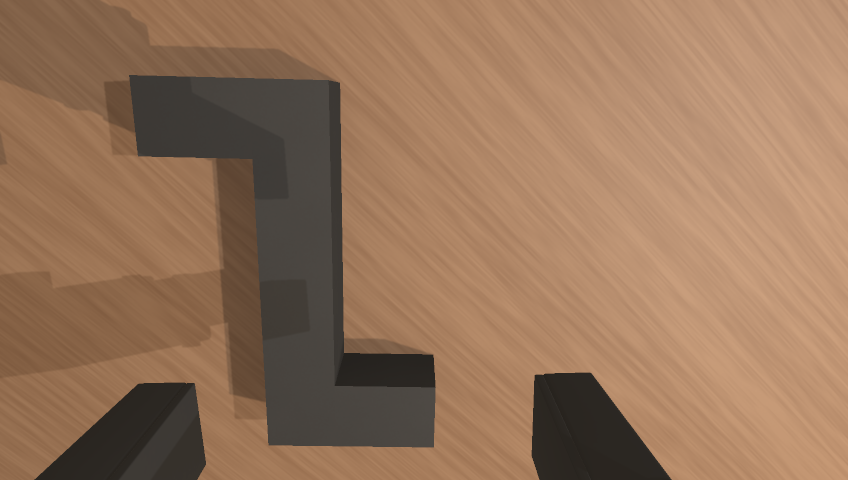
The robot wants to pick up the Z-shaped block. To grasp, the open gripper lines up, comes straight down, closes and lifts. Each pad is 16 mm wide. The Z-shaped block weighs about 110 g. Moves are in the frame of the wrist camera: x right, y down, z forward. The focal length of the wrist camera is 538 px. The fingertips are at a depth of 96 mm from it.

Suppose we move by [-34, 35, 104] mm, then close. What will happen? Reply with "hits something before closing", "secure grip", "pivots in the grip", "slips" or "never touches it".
hits something before closing

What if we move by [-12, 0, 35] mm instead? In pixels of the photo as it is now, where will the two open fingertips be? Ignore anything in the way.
[212, 374] and [455, 368]

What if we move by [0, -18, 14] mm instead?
[229, 309] and [518, 302]

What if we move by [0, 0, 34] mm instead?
[259, 375] and [504, 369]

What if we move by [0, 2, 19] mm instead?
[238, 401] and [514, 395]

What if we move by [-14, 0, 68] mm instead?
[248, 346] and [442, 342]

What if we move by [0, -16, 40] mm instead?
[267, 306] and [500, 300]
